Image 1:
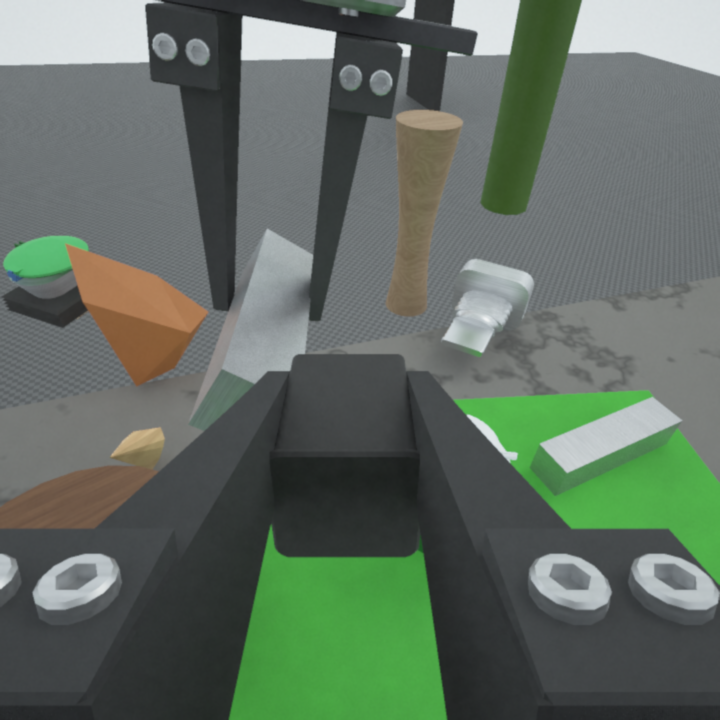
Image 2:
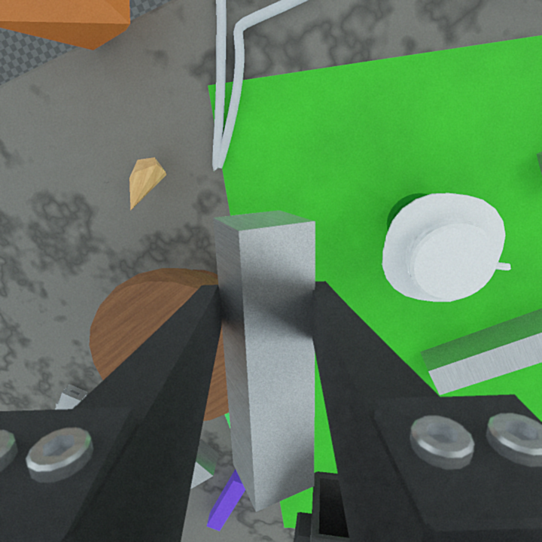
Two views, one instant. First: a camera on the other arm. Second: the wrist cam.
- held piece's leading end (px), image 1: (243, 414)
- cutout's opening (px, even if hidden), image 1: (349, 398)
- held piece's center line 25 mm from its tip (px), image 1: (255, 360)
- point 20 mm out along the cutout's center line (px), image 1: (350, 356)
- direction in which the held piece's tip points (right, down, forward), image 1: [0.03, 0.58, -0.81]
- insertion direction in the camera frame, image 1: [0.00, 0.54, -0.84]
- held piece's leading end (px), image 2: (272, 474)
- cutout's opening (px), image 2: (352, 505)
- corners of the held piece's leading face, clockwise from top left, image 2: (233, 464), (285, 444), (314, 486), (256, 512)
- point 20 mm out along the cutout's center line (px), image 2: (356, 456)
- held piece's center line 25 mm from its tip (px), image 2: (269, 418)
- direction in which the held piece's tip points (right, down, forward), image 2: [0.03, 0.95, 0.31]
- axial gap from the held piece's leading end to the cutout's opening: 2.1 mm
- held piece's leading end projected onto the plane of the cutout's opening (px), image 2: (272, 479)
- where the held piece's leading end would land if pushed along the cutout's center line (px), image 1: (241, 419)
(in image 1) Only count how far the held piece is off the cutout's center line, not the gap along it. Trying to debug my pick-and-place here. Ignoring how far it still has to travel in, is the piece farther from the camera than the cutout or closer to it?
Farther
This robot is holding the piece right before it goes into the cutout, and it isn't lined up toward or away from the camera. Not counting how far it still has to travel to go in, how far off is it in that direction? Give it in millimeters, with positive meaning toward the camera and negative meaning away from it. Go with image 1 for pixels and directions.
-12.8 mm
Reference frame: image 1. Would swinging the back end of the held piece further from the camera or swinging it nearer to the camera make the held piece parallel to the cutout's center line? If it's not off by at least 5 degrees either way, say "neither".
neither
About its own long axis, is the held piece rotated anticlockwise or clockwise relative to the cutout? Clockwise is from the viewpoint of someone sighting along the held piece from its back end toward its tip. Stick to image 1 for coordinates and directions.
anticlockwise
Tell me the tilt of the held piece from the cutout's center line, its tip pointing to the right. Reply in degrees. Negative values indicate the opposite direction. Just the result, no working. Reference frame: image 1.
2
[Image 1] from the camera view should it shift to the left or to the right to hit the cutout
to the right
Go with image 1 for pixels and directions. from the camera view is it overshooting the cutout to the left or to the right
to the left
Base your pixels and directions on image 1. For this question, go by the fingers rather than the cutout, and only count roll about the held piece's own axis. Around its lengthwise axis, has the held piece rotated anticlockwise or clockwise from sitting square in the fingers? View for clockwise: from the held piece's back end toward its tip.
anticlockwise
